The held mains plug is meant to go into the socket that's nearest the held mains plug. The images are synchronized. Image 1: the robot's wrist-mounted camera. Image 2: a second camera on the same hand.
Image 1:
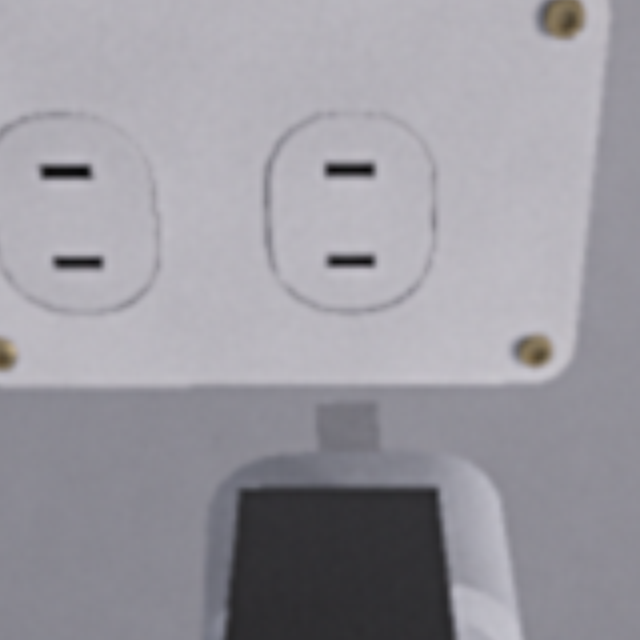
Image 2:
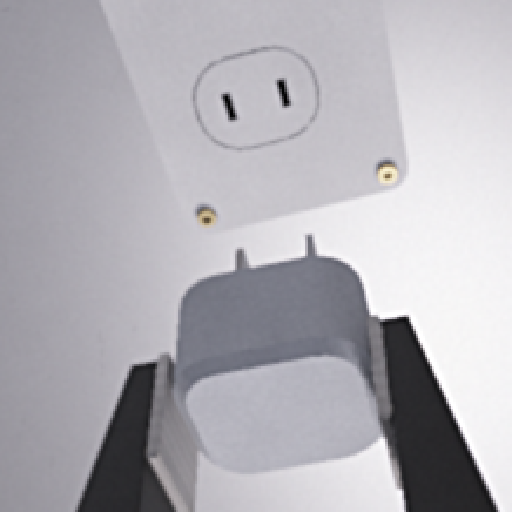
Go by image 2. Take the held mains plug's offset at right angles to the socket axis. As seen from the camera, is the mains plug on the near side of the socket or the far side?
near

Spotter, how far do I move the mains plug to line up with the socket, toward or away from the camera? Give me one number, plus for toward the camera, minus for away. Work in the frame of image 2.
-1.2 mm

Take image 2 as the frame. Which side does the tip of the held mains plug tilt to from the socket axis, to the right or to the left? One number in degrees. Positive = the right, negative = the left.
2

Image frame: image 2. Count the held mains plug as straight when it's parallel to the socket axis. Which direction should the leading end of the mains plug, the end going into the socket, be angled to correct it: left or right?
left
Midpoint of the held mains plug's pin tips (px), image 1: (346, 457)
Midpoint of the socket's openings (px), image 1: (350, 216)
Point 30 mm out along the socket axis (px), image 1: (352, 331)
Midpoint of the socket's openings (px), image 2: (256, 100)
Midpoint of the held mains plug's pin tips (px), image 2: (278, 253)
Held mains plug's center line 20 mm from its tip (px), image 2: (280, 328)
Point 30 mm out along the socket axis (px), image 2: (262, 171)
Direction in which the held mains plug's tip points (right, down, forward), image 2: [-0.03, -0.75, 0.66]
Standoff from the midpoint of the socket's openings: 59.7 mm
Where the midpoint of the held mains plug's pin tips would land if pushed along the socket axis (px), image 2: (263, 94)
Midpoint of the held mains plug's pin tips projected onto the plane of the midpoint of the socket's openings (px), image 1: (343, 203)
